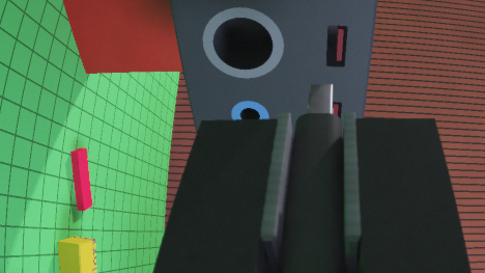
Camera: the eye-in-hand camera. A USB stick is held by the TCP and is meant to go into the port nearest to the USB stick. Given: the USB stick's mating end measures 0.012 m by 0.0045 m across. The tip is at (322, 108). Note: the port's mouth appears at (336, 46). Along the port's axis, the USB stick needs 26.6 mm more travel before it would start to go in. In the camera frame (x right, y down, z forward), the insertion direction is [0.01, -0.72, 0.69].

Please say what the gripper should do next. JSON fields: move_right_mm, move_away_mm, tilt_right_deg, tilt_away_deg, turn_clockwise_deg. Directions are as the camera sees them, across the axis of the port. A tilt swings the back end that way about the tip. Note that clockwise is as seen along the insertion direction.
{"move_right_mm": 3.0, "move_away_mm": 0.9, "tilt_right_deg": 0, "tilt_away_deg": 4, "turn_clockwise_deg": 3}
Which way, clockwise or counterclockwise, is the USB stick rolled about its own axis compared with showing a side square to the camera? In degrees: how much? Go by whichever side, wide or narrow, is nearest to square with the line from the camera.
4.1° counterclockwise
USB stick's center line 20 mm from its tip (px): (318, 176)
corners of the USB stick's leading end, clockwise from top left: (309, 83), (332, 83), (333, 131), (312, 131)
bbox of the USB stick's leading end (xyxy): [309, 83, 333, 131]
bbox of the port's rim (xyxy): [326, 25, 347, 67]
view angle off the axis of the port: 30.6°
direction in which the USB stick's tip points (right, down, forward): [0.01, -0.67, 0.74]
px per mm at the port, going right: 3.9
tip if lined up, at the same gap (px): (336, 112)
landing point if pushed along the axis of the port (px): (325, 43)
